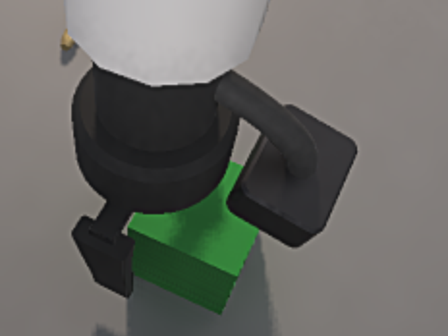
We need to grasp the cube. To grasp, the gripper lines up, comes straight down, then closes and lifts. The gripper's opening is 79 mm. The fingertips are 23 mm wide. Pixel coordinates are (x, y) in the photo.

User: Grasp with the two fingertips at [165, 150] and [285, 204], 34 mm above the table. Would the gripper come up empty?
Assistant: No
